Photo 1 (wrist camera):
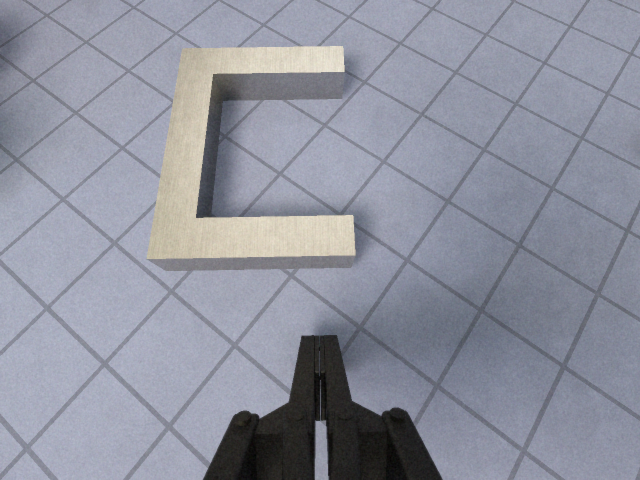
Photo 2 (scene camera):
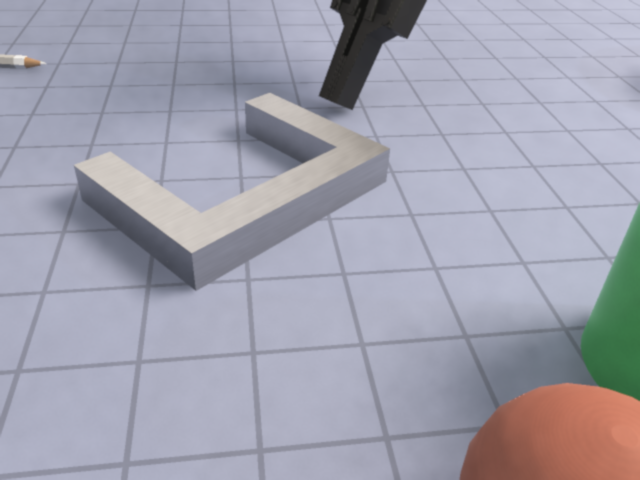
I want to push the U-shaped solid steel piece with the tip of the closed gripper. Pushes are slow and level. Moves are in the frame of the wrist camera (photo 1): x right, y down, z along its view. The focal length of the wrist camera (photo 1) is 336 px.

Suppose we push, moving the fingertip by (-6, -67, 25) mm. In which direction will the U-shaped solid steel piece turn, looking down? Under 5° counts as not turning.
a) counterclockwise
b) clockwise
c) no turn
a

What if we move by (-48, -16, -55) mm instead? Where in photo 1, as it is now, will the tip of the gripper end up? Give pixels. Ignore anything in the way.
(158, 365)

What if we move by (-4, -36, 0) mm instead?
(310, 277)

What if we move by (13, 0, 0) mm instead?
(347, 355)
